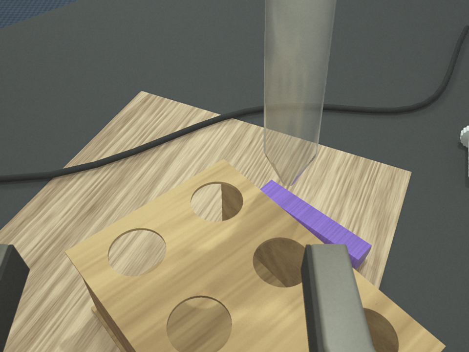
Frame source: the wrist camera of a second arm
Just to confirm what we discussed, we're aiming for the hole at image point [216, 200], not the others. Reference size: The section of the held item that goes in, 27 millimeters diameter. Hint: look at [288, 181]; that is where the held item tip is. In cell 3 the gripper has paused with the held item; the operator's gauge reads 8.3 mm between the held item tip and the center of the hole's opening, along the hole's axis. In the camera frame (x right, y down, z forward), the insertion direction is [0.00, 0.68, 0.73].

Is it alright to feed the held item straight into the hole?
No. Tilt the held item's tail end 2° to the right, pivoting on its leading end. Move the held item 38.1 mm to the left and 9.0 mm nearer to the camera. Then guide it straight in.
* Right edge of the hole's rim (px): [243, 202]
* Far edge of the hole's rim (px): [219, 181]
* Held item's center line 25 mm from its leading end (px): [290, 147]
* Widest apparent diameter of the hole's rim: 53 px
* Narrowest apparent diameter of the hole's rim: 40 px
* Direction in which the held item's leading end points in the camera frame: [0.04, 0.68, 0.73]
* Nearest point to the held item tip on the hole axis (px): [216, 190]
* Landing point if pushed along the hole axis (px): [286, 191]
